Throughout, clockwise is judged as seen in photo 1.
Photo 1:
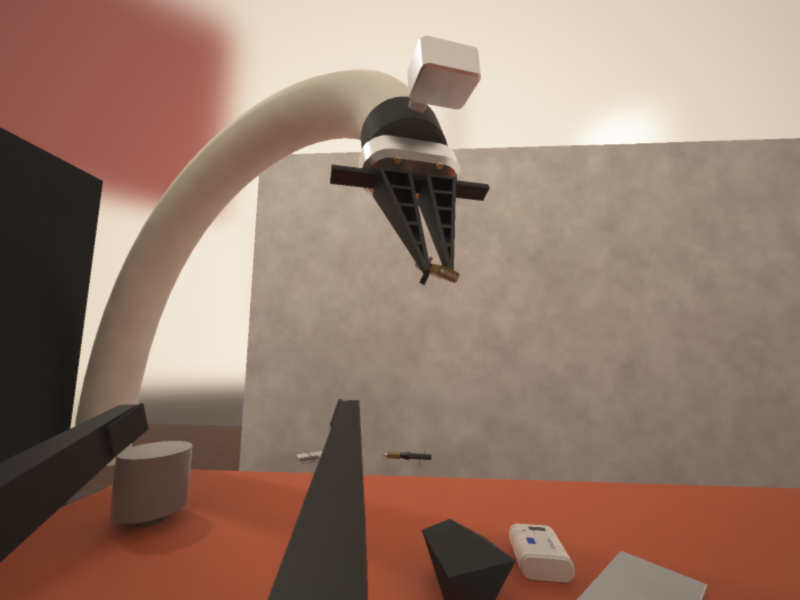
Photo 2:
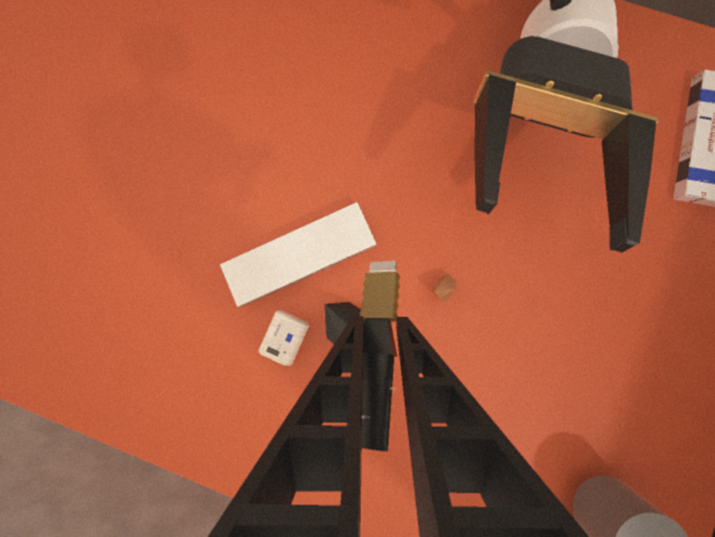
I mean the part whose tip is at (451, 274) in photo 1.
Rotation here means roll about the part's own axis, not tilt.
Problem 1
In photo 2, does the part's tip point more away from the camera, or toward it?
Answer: Away
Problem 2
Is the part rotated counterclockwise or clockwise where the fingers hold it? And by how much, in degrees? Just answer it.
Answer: Clockwise, 21.5°
